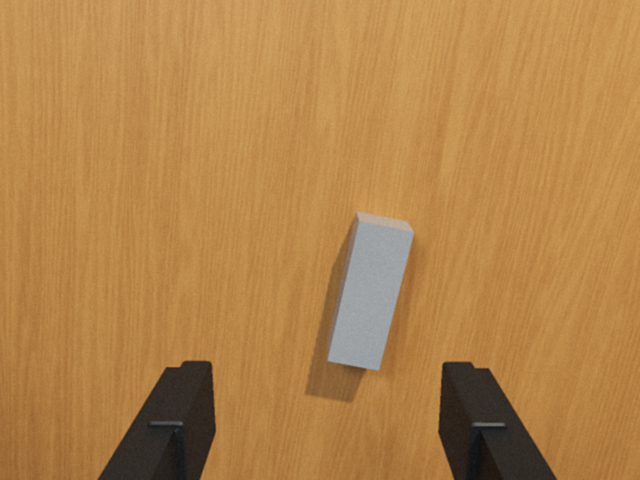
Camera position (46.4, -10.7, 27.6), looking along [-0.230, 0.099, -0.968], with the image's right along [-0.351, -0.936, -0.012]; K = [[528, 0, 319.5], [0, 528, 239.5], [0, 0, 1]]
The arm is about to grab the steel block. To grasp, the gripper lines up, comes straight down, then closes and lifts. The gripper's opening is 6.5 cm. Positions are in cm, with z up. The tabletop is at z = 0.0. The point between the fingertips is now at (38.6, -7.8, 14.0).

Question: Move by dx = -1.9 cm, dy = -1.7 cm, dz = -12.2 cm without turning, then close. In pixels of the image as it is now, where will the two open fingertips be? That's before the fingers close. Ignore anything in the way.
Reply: (307, 290) and (433, 290)

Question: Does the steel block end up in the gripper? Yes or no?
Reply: Yes
